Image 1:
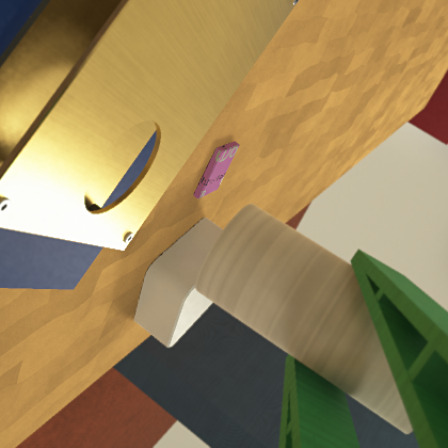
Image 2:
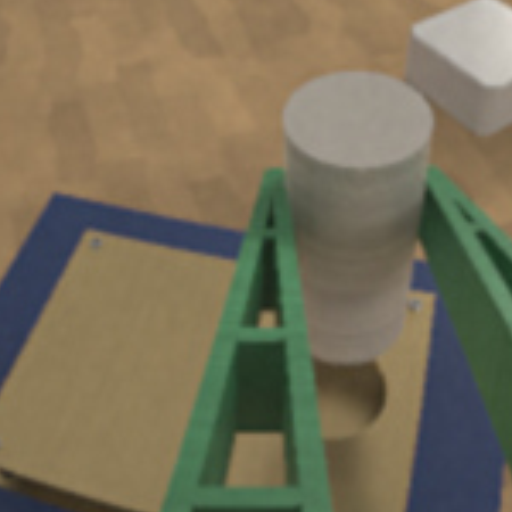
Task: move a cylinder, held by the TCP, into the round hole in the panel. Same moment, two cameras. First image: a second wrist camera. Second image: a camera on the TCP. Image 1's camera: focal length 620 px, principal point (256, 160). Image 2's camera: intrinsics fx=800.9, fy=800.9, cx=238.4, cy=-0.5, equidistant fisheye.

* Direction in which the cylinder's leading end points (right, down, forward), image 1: [-0.83, -0.50, 0.26]
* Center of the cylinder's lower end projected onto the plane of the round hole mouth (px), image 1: (118, 170)
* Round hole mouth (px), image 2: (329, 388)
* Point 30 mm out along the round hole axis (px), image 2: (338, 325)
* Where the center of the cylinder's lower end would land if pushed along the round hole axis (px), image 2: (332, 395)
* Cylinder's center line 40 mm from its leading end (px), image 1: (359, 334)
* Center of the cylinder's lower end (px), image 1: (226, 247)
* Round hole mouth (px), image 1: (124, 168)
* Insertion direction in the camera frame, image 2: [0.01, 0.85, 0.53]
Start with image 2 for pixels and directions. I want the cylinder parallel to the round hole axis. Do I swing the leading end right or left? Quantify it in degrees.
Left, 2°
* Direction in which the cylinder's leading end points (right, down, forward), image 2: [0.05, 0.85, 0.52]
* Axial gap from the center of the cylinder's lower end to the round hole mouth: 37.3 mm
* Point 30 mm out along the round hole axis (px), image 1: (208, 228)
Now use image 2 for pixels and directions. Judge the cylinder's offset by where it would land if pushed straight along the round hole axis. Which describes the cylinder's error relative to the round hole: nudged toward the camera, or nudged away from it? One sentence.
It's nudged toward the camera.
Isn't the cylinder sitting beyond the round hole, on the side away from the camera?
No
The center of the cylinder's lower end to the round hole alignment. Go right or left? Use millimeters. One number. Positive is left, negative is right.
1.3
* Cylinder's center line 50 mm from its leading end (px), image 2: (355, 158)
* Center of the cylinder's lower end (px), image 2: (345, 315)
